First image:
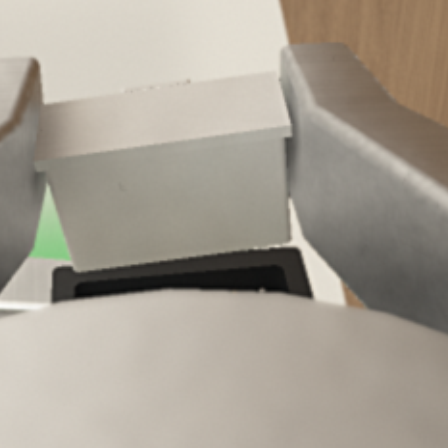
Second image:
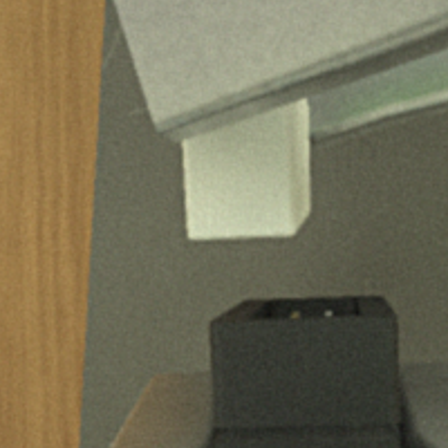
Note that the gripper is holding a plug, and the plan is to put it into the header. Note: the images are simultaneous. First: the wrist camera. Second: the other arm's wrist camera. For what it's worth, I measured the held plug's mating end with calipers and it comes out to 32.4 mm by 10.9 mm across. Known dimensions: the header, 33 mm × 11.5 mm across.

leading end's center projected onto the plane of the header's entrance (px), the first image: [180, 273]
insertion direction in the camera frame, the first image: [0.05, 0.81, 0.59]
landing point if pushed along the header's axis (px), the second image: [260, 308]
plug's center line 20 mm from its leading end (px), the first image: [161, 133]
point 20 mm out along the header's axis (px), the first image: [179, 211]
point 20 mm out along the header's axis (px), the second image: [303, 131]
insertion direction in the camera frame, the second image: [0.03, 1.00, 0.09]
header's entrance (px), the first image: [182, 303]
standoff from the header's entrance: 9.7 mm
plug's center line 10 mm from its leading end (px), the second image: [253, 136]
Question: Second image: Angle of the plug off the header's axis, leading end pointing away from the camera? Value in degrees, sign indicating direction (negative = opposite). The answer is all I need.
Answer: 6
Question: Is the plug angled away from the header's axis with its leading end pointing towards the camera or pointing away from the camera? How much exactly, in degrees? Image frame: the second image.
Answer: away, 6°
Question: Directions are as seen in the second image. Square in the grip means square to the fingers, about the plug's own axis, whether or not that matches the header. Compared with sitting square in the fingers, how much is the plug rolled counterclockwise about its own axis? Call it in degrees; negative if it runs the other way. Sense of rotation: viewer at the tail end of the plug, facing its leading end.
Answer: 2
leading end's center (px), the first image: [179, 230]
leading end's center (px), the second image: [256, 224]
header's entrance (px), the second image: [309, 306]
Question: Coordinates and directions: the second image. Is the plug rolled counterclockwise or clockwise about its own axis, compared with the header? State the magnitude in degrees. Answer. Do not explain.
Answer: clockwise, 1°
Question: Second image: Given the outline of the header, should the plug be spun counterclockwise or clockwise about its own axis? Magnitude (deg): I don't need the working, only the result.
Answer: counterclockwise, 1°
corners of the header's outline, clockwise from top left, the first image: [73, 282], [282, 264], [298, 325], [74, 345]
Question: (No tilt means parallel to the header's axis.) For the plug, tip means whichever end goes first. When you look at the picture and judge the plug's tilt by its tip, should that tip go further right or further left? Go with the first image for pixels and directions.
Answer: The tip should go further left.
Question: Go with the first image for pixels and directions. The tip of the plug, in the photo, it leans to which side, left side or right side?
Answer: right
